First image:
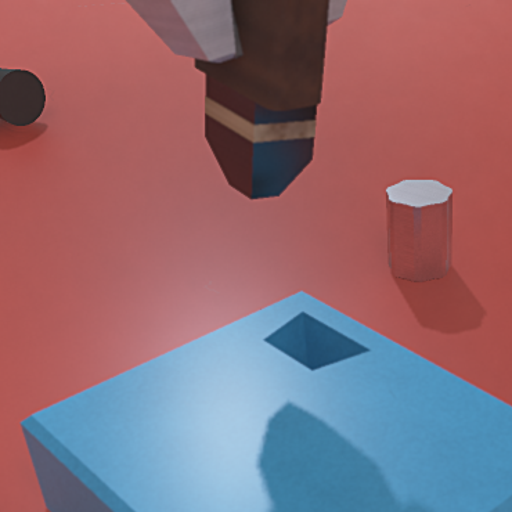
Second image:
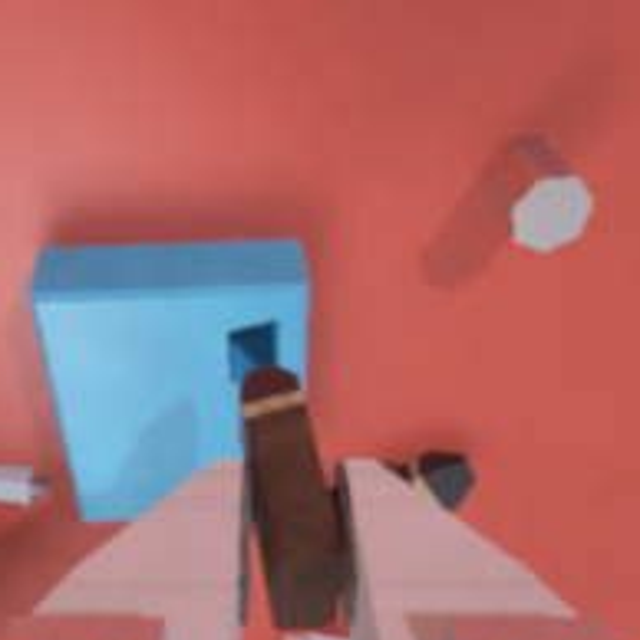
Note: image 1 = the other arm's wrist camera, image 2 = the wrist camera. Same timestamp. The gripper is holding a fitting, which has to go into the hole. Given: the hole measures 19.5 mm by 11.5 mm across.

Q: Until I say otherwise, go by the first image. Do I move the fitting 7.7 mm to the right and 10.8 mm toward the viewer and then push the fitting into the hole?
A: No. Swing the fitting's tail end 8° to the left and 3° away from the viewer, pivoting on its leading end. Then make that move, and guide it straight in.
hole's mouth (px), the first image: (311, 342)
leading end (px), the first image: (252, 189)
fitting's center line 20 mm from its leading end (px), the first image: (257, 77)
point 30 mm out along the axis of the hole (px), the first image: (298, 189)
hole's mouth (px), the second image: (253, 356)
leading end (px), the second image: (260, 380)
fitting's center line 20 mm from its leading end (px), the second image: (277, 460)
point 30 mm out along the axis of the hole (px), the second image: (262, 446)
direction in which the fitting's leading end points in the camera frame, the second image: [-0.16, -0.78, 0.60]
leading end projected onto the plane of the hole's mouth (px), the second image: (252, 305)
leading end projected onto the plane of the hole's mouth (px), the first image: (266, 315)
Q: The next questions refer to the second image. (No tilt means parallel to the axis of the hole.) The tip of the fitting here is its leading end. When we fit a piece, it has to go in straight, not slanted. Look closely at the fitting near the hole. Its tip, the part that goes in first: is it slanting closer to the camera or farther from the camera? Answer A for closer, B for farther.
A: A
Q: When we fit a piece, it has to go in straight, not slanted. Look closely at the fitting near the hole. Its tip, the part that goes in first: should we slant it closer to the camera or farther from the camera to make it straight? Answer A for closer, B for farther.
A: B
